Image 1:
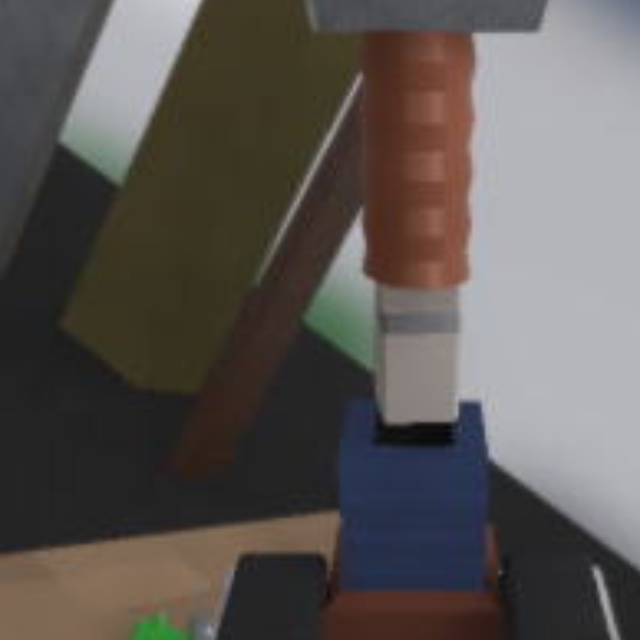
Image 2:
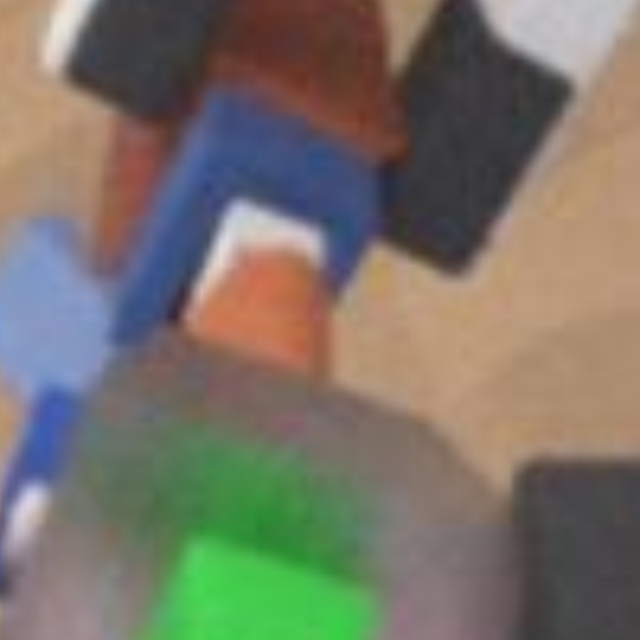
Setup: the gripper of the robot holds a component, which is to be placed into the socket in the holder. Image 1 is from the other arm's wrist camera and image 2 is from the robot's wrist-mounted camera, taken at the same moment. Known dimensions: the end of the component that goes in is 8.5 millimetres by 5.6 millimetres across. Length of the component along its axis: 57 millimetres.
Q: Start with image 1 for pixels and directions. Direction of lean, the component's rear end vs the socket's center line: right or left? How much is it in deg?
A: 1° right
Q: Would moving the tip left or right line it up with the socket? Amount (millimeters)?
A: 0 mm
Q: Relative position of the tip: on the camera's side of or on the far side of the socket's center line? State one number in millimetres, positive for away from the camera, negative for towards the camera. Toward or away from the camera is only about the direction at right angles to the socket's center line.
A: -2
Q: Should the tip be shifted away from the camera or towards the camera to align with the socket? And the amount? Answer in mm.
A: 2 mm away
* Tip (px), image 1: (414, 407)
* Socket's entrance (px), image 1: (414, 426)
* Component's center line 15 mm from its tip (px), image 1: (416, 197)
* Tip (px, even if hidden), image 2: (253, 278)
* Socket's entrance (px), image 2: (241, 285)
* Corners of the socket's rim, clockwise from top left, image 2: (230, 198), (324, 245), (252, 369), (160, 325)
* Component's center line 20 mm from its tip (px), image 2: (245, 442)
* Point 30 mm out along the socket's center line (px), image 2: (236, 543)
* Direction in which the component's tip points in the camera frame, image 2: [0.02, -0.55, 0.84]
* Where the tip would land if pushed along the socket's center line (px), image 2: (253, 263)
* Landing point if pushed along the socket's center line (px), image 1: (415, 433)
